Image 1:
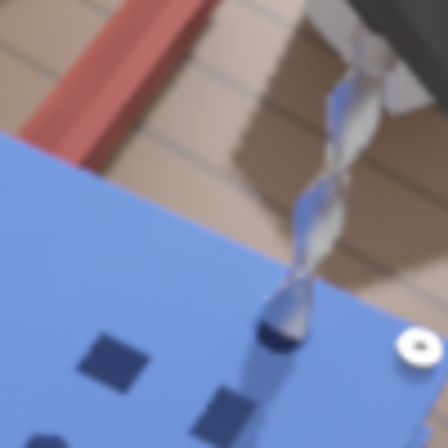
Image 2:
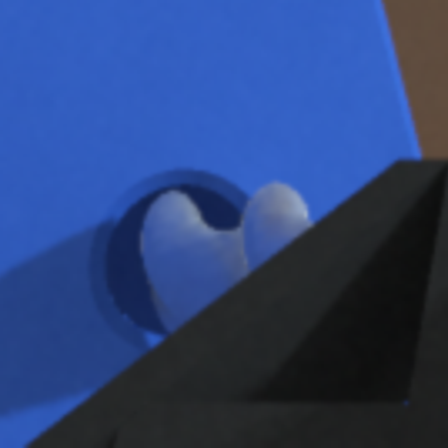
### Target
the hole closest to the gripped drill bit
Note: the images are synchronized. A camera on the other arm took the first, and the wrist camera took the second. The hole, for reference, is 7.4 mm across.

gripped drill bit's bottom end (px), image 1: (282, 324)
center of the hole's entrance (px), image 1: (280, 331)
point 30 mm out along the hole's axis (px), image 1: (318, 191)
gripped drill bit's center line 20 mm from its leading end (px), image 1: (318, 216)
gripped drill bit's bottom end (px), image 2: (179, 265)
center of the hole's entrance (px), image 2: (180, 262)
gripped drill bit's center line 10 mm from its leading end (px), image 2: (232, 267)
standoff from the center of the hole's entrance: 1.7 mm
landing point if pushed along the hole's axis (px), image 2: (179, 263)
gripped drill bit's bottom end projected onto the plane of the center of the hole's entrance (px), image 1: (280, 331)
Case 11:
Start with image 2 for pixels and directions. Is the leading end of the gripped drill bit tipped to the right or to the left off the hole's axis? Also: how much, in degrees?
12.2° left
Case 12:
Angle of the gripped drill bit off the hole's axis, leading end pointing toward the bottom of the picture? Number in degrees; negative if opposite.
+3.9
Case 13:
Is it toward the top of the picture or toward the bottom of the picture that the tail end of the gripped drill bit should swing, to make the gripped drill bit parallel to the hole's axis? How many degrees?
3.9° down
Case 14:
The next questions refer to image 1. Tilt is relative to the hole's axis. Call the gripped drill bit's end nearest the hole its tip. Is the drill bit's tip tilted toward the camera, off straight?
Yes.
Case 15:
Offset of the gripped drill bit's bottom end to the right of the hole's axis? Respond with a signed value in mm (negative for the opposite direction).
0.0
